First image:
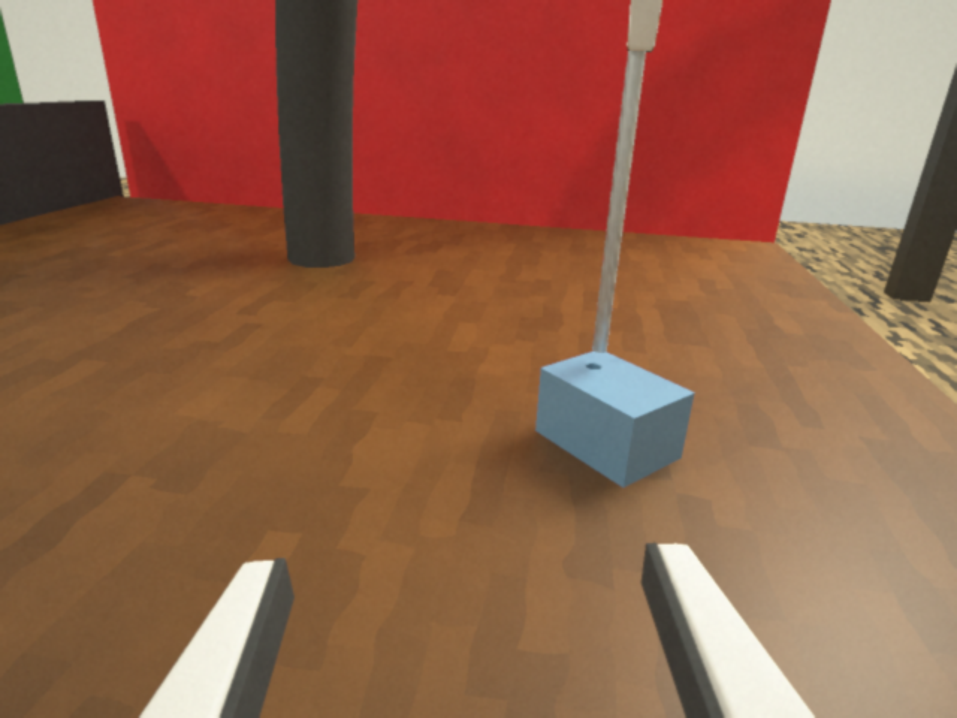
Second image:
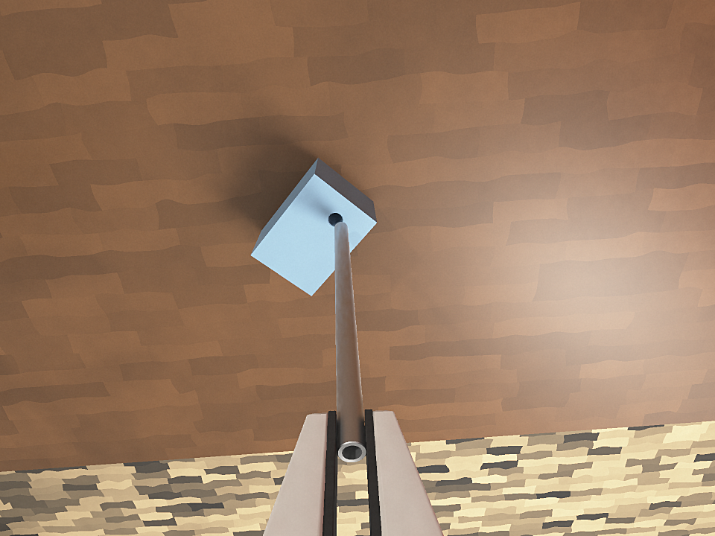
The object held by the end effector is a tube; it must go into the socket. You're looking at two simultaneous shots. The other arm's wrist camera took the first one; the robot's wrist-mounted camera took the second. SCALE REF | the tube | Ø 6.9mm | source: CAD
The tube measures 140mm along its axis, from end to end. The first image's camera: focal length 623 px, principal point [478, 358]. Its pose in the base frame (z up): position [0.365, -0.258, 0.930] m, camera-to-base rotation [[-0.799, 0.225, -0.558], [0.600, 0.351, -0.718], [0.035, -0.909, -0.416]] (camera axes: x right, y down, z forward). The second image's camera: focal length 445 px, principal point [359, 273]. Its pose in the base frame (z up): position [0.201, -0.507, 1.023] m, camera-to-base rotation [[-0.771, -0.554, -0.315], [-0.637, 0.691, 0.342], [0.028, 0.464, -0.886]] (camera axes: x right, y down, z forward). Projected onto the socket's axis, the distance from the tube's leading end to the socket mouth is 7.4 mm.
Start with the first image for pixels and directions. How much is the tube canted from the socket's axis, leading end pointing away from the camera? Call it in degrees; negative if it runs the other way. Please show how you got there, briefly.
If it were straight, the tube would be seen about 67° from end-on
It's seen about 69° from end-on
Its back end leans 69 - 67 = 2° away from the camera, so its leading end points toward the camera
Answer: -2

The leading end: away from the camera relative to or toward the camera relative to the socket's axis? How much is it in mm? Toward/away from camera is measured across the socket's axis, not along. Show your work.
The first image: leading end at [599, 350], socket at [593, 366]
The second image: leading end at [341, 228], socket at [335, 219]
Let g be the gap along the axis, d the offset away from the first image's camera, and s the offset to the right in the first image
s ≈ 1.8 mm
In the first image it looks 8.0 mm out along the axis: 0.91 g + 0.41 d = 8.0
In the second image it looks 3.1 mm across the axis (right is positive): 1.0 d + 0.09 s = 3.1
Solving: g = 7.5 mm, d = 2.9 mm
Answer: Away, 2.9 mm

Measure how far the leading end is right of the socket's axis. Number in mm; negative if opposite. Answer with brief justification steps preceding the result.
Leading end at [599, 350], socket at [593, 366]
Gap along the axis ≈ 7.4 mm
Pushed straight in, it lands at [597, 364]
Its miss has a component of 3.8 px right
Scale that way ≈ 2.09 px/mm
Offset = 3.8 / 2.09 = 1.8 mm
Answer: 1.8
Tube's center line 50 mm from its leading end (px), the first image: [612, 247]
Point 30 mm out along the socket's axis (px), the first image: [600, 307]
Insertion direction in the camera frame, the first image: [-0.03, 0.91, 0.42]
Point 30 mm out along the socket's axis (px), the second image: [334, 242]
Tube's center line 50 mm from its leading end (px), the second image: [343, 273]
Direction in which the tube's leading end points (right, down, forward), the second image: [-0.05, -0.46, 0.88]
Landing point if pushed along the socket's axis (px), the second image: [341, 222]
